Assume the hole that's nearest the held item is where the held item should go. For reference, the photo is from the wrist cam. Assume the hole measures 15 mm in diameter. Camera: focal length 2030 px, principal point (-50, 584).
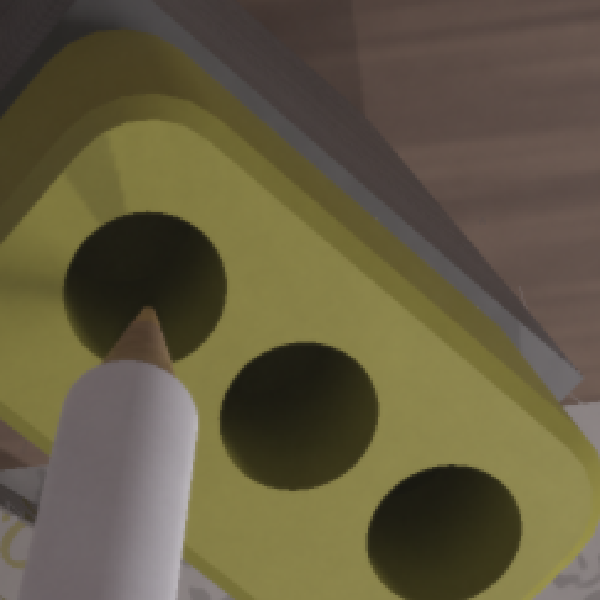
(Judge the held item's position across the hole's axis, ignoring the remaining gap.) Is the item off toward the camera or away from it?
away
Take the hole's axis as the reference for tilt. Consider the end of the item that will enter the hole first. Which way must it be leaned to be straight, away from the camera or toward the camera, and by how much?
Away from the camera, 6°
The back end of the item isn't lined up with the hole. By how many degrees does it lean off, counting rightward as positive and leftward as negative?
-12°
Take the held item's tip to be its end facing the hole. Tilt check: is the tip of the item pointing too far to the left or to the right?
right
